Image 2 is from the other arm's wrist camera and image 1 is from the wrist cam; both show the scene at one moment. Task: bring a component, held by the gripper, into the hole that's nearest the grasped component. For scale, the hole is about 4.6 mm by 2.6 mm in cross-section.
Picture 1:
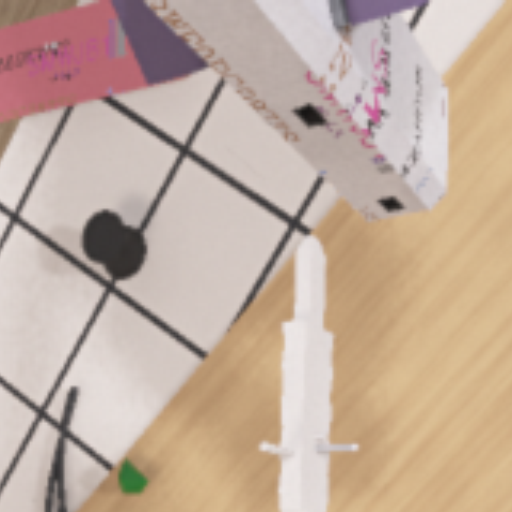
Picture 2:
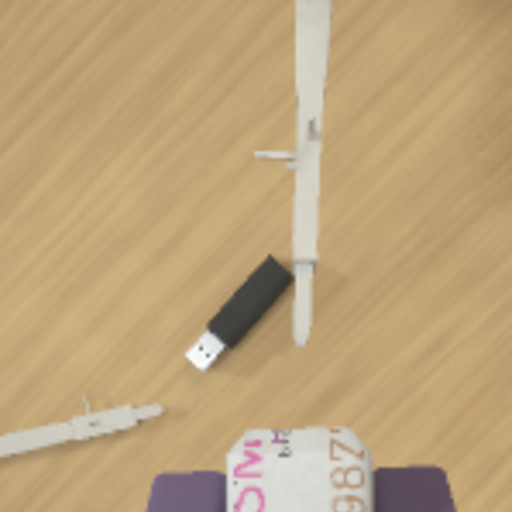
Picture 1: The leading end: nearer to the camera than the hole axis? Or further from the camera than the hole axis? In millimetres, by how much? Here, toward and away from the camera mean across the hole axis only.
3 mm further
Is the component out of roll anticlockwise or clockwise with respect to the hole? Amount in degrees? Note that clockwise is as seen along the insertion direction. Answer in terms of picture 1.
Hard to tell from this view: somewhere between 17.0° clockwise and 26.0° anticlockwise. I'd look again from closer, or from another side.
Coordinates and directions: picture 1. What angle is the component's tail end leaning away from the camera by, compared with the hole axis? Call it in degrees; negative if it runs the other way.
3.4
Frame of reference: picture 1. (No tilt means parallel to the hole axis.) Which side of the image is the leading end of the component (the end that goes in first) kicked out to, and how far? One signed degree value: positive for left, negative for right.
-2.2°
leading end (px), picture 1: (311,238)
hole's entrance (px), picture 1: (310,116)
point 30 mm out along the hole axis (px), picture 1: (311,376)
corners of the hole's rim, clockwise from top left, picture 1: (292,109), (311,104), (327,122), (308,127)
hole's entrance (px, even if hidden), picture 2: (295,442)
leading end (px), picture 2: (301,346)
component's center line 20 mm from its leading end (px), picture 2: (306,195)
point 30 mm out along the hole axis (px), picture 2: (289,210)
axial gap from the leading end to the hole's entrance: 13 mm
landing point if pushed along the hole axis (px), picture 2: (303,443)
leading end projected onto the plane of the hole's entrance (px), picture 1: (311,127)
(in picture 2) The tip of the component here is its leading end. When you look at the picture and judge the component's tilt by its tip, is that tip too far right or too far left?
The tip is too far left.
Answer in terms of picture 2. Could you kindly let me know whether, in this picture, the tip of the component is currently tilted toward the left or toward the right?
The tip is tilted toward the left.
